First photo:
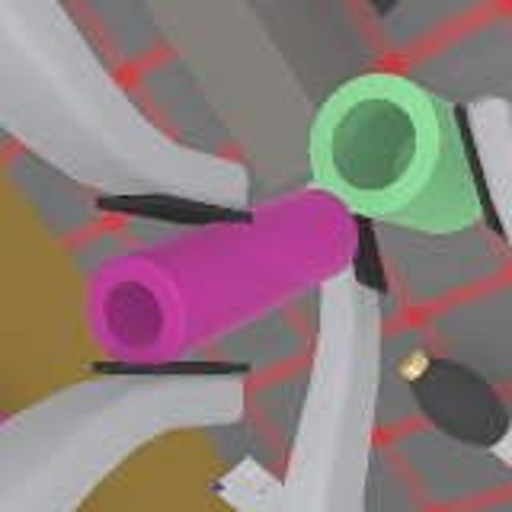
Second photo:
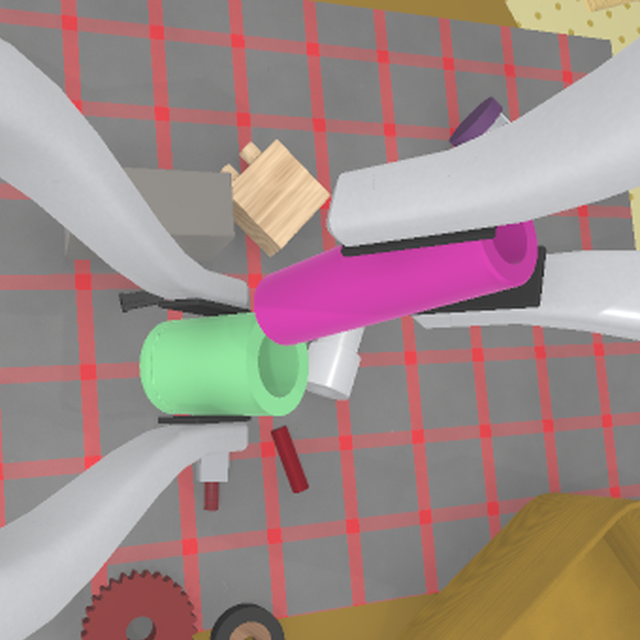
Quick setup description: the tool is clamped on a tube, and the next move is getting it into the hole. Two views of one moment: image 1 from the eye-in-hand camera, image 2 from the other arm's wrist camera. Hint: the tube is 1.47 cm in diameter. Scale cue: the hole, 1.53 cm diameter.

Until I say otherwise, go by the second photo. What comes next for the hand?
Tilt the tube's tail end 8° down in the image and 15° away from the camera, pivoting on its tip. Move the tube 11 mm down in the image and 12 mm away from the camera. Then guide it straight in.
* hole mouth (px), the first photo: [372, 144]
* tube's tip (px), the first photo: [315, 234]
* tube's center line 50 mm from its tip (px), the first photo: [134, 314]
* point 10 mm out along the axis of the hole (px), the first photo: [346, 134]
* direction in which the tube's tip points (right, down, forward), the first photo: [0.49, -0.26, 0.83]
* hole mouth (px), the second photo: [279, 363]
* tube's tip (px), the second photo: [283, 308]
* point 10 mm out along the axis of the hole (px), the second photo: [317, 361]
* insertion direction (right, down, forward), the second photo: [-0.79, 0.03, 0.62]
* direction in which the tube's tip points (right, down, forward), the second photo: [-0.59, 0.14, 0.80]
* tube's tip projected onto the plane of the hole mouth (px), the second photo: [241, 313]
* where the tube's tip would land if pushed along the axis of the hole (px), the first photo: [344, 240]
